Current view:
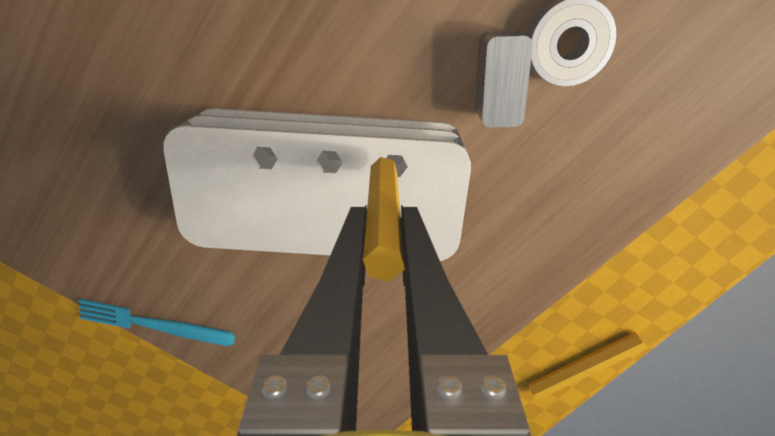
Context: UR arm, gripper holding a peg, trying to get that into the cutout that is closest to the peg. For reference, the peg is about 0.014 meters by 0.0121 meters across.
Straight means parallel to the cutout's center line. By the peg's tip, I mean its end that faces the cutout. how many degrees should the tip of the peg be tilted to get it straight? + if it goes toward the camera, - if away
+2°
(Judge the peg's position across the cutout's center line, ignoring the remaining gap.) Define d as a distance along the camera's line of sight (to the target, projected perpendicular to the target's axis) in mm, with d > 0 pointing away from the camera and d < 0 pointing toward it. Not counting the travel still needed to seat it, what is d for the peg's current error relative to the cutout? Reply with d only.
-3.1
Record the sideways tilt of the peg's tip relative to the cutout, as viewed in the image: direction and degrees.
Left, 2°
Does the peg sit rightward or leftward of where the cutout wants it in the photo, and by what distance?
Leftward, 5.4 mm
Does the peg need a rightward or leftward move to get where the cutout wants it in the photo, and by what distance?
Rightward, 5.4 mm
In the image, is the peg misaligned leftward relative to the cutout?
Yes
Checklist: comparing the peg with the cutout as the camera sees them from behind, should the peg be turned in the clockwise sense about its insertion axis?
No
